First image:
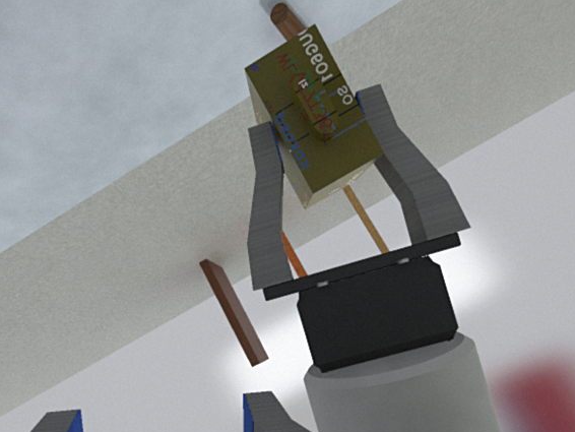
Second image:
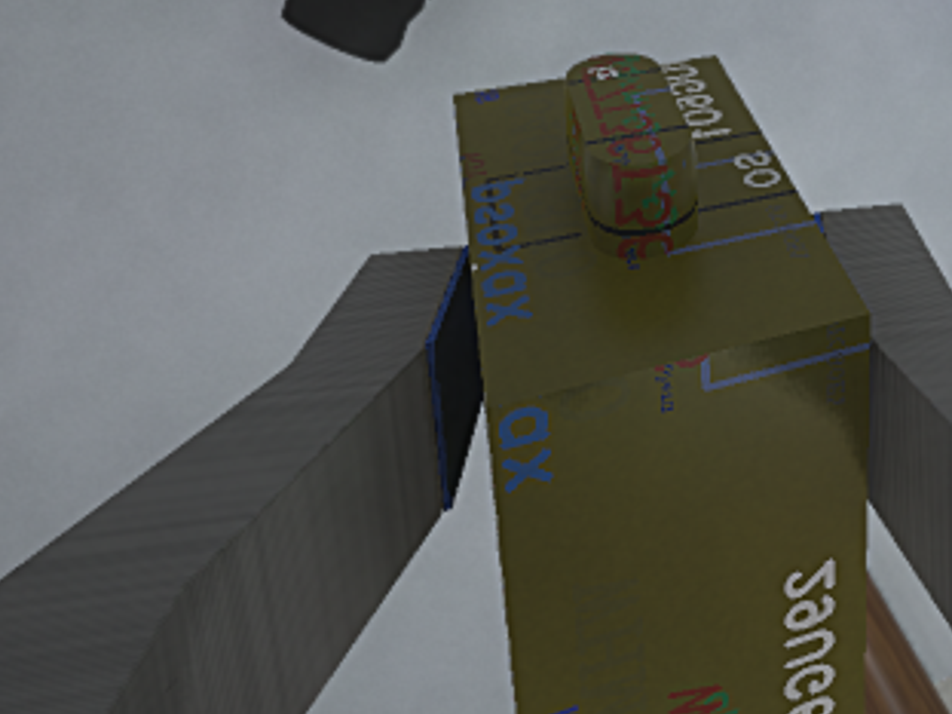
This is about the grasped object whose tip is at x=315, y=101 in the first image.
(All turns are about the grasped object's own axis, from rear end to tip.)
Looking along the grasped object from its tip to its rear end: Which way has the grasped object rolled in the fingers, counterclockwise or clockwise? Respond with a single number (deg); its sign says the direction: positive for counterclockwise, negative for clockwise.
13
